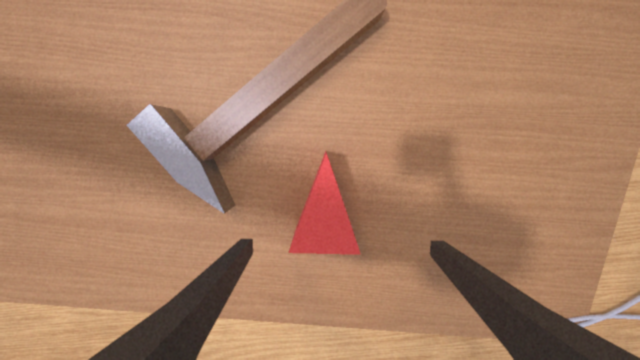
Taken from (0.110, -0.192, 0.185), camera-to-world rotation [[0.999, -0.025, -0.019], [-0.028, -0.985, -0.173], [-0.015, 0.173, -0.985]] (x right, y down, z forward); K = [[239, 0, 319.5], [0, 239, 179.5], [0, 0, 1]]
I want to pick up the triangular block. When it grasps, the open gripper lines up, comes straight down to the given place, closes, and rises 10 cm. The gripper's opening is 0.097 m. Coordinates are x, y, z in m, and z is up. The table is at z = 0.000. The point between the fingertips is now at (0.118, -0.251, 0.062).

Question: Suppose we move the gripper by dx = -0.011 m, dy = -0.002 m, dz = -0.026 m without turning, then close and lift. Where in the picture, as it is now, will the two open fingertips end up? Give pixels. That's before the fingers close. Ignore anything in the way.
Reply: (247, 231) and (395, 232)

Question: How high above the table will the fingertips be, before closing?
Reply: 0.036 m

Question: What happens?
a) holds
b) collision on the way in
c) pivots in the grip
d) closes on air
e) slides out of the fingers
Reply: a

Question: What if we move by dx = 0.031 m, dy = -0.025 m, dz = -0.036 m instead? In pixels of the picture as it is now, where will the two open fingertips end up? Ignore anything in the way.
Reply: (313, 255) and (450, 257)

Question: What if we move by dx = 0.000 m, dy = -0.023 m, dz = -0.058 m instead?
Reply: (276, 240) and (396, 241)

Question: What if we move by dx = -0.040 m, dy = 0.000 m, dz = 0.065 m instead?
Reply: (49, 348) and (387, 353)
